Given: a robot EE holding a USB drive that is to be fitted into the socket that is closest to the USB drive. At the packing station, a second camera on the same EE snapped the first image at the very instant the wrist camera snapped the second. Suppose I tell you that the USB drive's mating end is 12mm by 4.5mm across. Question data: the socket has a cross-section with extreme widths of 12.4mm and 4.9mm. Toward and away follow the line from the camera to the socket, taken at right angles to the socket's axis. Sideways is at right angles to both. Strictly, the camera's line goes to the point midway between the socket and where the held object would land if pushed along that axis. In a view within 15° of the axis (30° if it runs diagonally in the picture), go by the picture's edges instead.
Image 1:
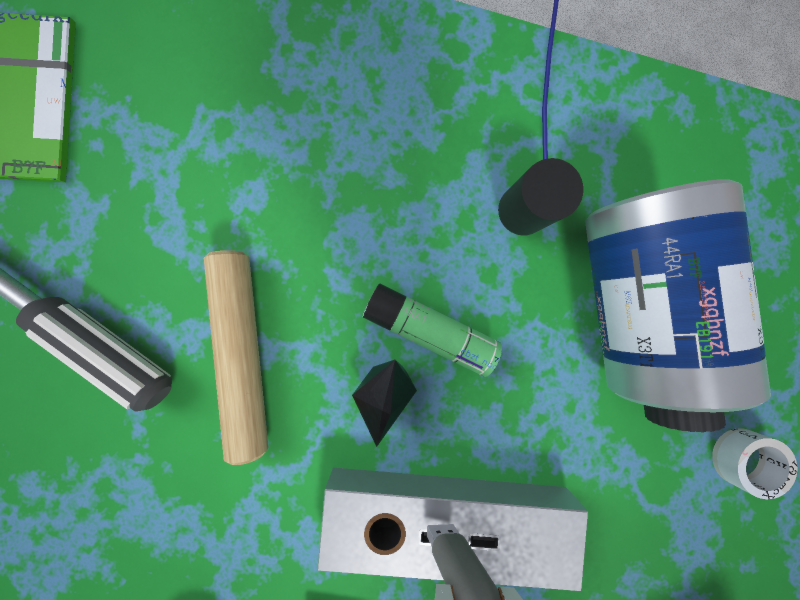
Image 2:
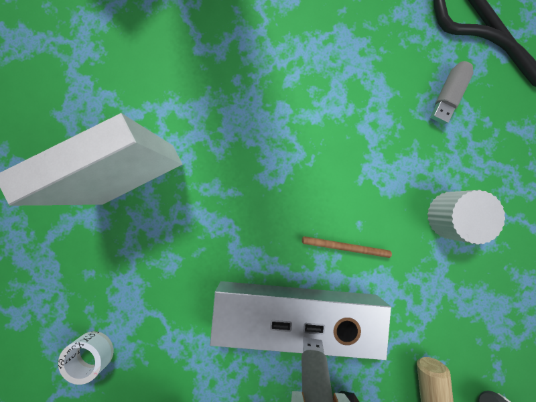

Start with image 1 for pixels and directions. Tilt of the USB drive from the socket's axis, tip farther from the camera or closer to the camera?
Farther

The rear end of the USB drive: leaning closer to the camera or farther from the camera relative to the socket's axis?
Closer

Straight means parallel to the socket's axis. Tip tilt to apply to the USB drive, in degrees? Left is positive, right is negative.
-10°

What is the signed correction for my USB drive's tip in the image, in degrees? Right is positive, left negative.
10°

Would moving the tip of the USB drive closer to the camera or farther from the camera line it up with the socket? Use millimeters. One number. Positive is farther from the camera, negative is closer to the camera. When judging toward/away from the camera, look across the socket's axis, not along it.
5.7

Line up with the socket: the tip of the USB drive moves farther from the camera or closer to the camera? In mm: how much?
5.7 mm farther

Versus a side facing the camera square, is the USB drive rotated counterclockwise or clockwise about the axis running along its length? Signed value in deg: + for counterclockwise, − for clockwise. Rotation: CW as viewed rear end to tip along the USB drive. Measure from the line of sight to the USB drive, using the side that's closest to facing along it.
-32

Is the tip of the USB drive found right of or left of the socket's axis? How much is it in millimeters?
3.1 mm right
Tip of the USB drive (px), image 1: (440, 530)
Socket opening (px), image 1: (434, 538)
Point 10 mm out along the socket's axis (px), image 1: (437, 556)
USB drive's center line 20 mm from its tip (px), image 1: (456, 559)
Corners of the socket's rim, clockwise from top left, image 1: (421, 531), (449, 533), (448, 544), (420, 542)
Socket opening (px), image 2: (314, 328)
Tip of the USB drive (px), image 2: (312, 341)
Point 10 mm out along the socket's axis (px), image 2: (318, 338)
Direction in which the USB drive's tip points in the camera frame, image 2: [0.14, -0.14, 0.98]
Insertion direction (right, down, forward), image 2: [-0.02, 0.01, 1.00]
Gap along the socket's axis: 3.6 mm
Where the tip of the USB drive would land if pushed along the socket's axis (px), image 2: (311, 337)
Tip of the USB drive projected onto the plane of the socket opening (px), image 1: (439, 524)
